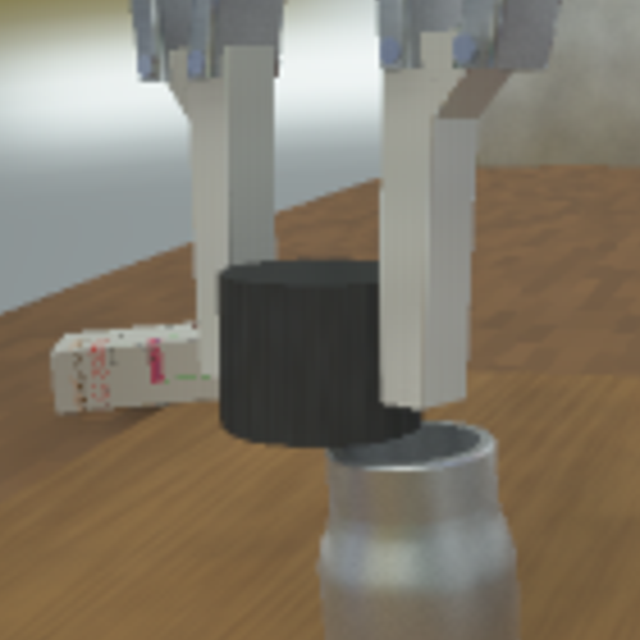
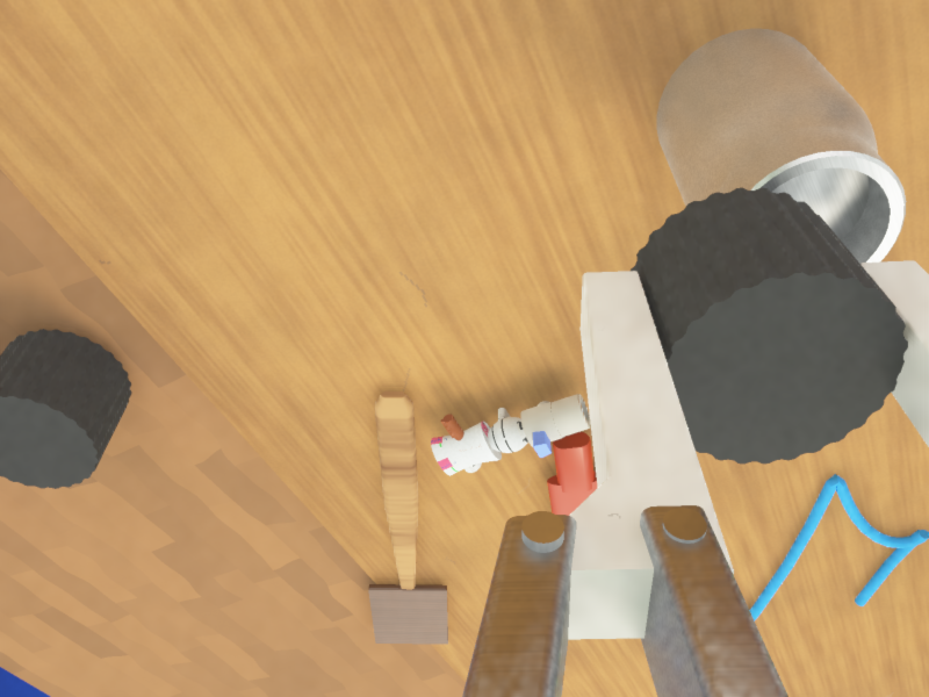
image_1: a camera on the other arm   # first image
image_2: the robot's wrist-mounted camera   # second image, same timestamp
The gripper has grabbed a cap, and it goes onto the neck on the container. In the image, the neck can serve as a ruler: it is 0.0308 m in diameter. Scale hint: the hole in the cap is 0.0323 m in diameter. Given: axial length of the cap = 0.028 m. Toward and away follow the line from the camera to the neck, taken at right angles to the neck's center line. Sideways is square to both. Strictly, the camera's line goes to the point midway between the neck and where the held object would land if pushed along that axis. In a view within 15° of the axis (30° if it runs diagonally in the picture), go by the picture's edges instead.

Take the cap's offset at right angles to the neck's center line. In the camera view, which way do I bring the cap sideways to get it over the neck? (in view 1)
To the right
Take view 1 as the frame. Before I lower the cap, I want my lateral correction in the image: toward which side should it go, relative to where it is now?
The right.
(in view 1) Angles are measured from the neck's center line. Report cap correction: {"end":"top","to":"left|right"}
{"end":"top","to":"left"}
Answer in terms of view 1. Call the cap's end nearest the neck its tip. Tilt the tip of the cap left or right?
Right
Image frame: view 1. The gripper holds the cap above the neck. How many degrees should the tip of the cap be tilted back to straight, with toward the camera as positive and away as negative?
-2°
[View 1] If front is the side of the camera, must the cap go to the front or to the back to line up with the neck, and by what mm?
To the front, 4 mm.
